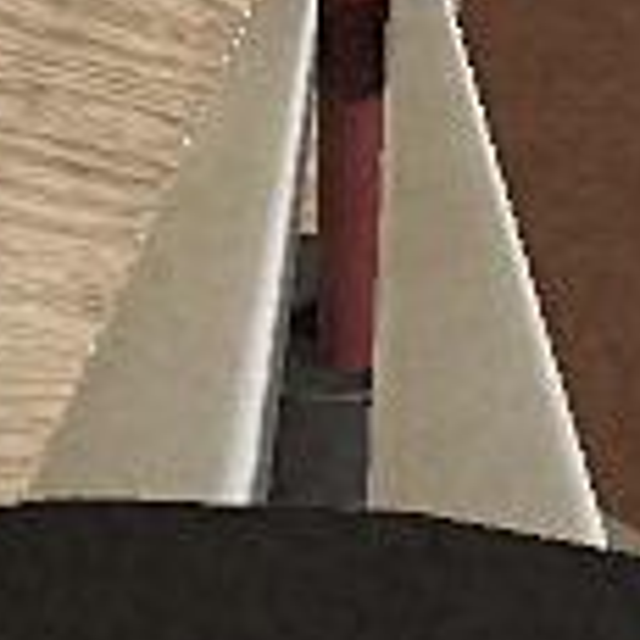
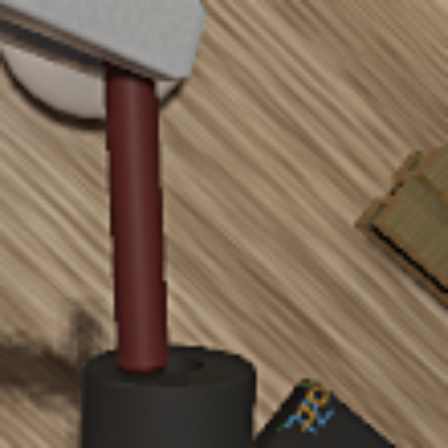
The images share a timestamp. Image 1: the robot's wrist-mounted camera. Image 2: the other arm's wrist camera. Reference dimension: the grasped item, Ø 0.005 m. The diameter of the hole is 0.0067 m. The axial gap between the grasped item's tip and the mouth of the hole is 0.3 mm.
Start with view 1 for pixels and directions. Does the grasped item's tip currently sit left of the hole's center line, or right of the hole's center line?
Right
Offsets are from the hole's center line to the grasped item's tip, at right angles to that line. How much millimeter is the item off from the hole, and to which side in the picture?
2 mm to the right
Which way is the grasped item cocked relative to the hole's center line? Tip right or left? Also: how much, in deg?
Right, 6°
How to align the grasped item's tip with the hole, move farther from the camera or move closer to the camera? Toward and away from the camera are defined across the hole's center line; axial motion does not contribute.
Farther
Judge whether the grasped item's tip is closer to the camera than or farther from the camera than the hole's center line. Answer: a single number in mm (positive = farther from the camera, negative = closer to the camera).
-4
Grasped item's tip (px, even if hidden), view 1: (349, 353)
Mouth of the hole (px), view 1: (327, 310)
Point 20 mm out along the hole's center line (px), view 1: (354, 119)
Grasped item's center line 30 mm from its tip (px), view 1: (353, 53)
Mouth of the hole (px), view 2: (169, 364)
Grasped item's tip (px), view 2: (143, 371)
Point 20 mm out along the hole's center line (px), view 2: (171, 159)
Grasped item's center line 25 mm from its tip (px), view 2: (131, 107)
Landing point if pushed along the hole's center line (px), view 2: (143, 374)
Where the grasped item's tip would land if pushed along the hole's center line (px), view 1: (348, 356)
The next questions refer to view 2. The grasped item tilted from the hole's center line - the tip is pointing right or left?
Right
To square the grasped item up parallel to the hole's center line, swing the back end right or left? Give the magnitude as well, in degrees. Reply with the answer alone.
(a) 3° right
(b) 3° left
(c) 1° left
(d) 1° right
a
